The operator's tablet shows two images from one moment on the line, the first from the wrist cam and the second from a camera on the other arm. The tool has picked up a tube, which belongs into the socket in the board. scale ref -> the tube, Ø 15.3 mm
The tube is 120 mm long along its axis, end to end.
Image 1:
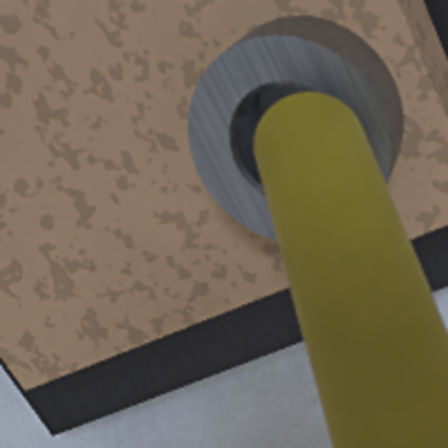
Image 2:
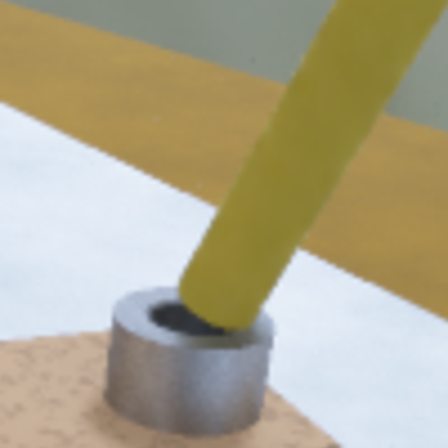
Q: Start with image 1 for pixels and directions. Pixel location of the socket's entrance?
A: (289,145)
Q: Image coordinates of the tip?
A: (310,146)
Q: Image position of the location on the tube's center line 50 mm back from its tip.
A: (383,361)
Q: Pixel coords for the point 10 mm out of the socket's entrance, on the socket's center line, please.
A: (274,164)
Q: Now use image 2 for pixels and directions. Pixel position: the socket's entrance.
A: (193,317)
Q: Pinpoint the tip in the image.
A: (215,301)
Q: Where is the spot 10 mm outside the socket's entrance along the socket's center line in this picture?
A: (200,263)
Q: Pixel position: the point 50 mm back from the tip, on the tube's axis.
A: (357,60)
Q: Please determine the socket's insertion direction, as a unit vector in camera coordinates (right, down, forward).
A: [-0.07, 0.89, 0.45]
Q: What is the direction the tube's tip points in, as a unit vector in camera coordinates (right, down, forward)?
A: [-0.37, 0.71, 0.59]
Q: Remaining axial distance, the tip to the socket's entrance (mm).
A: 3 mm
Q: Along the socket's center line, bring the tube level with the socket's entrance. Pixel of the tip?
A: (213,317)
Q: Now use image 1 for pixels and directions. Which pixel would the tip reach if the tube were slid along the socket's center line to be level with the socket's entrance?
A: (314,141)
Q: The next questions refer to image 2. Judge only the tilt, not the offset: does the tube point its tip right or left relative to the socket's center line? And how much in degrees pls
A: Left, 19.7°
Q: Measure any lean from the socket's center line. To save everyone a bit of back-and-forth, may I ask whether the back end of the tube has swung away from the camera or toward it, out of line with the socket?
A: Toward
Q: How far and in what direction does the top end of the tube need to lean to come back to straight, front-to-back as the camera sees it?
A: 9.7° away from the camera
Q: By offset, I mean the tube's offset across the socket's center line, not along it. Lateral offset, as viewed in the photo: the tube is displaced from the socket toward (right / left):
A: Right
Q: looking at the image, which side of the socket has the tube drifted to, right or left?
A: right
